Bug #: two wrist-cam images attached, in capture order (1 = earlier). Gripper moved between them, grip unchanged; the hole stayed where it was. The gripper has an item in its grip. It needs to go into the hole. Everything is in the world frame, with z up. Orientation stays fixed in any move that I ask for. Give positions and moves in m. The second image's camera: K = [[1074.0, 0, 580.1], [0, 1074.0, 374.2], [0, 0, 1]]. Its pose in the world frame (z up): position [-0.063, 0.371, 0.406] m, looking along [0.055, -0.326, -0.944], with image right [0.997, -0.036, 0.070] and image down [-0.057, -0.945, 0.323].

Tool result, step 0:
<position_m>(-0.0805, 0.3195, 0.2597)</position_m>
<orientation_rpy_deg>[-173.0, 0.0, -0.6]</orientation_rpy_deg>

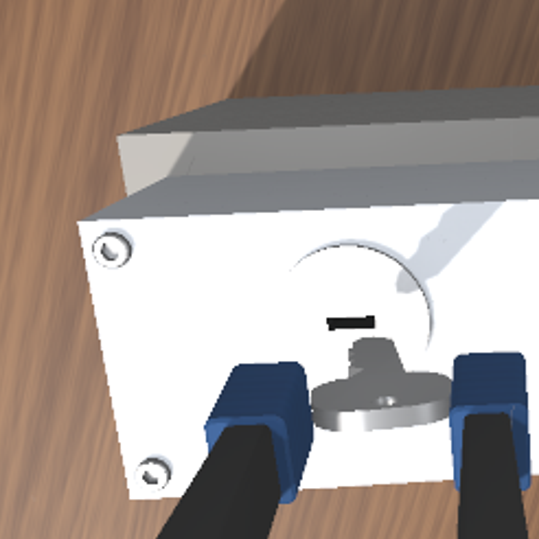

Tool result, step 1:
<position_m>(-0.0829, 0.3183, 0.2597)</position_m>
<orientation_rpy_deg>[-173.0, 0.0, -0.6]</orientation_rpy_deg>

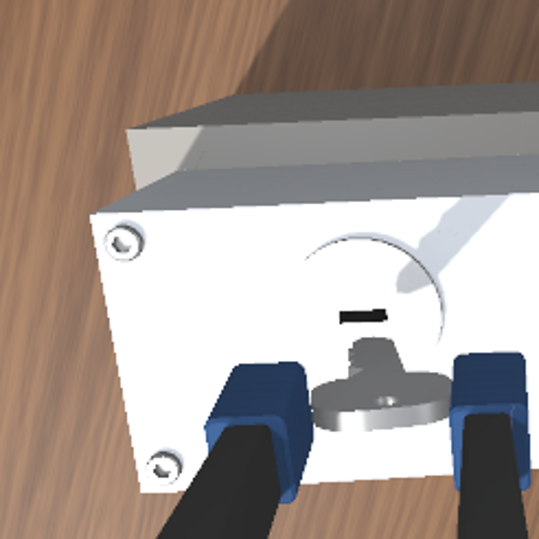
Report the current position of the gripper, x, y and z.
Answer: (-0.0829, 0.3183, 0.2597)

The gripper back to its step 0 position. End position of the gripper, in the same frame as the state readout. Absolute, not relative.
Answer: (-0.0805, 0.3195, 0.2597)

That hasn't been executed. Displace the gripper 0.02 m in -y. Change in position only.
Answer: (0.0000, -0.0200, 0.0000)
